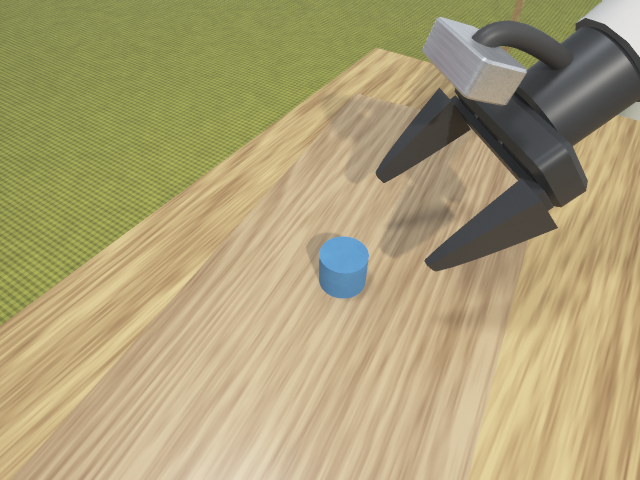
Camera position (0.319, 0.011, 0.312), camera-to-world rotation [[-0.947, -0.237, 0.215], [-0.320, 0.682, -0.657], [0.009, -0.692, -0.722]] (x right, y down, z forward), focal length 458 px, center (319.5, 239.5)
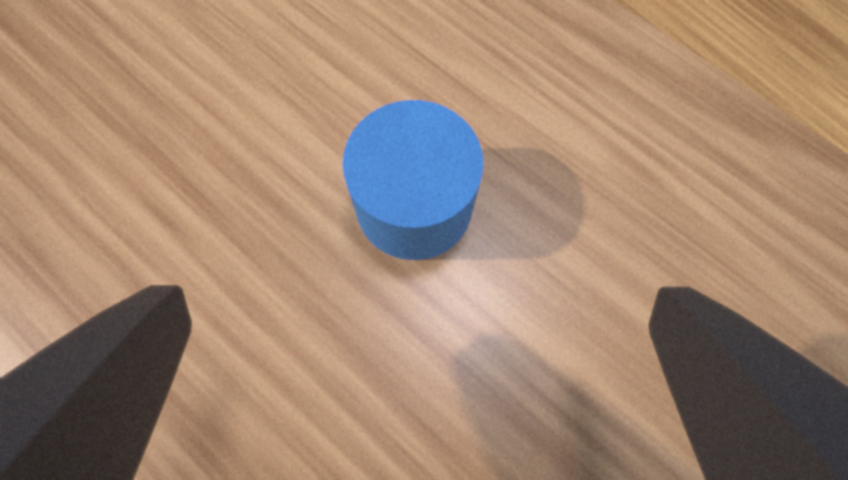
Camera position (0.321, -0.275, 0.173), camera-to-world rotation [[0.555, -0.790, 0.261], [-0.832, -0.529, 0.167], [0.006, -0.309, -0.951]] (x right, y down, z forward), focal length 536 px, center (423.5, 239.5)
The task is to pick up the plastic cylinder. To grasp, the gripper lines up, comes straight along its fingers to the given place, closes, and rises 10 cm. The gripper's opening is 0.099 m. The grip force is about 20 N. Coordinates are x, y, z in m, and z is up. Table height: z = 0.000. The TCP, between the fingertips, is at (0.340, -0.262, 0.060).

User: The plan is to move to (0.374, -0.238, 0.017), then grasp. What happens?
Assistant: It's held firmly, and lifts cleanly.

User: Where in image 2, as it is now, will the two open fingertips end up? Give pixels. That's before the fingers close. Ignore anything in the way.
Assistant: (259, 198) and (575, 200)

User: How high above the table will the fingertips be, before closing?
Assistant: 0.017 m
